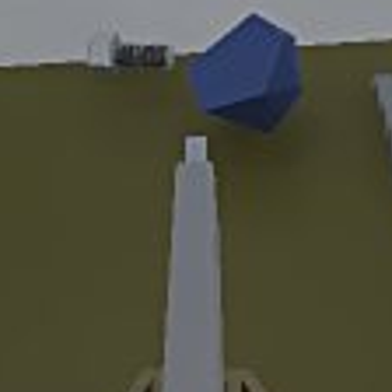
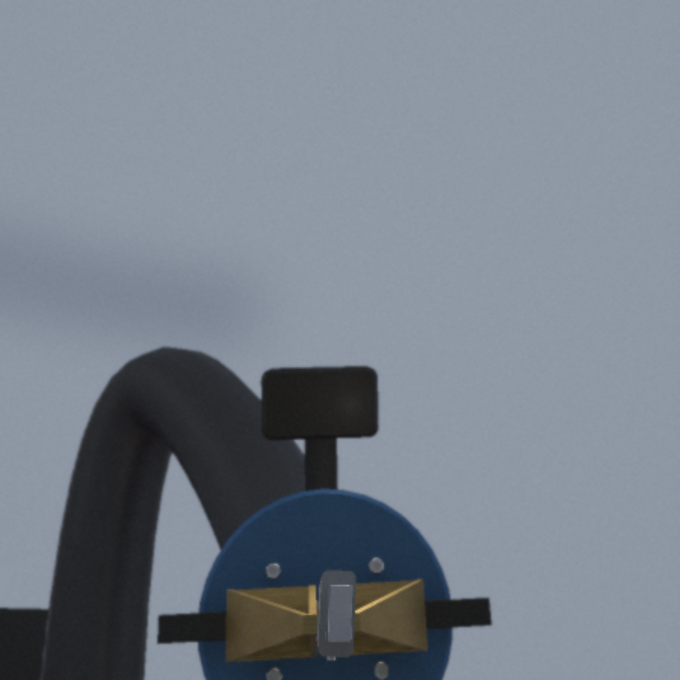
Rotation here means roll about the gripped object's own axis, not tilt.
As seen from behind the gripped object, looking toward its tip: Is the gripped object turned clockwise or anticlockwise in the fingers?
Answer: anticlockwise
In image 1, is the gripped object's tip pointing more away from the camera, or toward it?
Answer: away
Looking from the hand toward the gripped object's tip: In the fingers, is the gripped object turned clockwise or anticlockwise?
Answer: anticlockwise
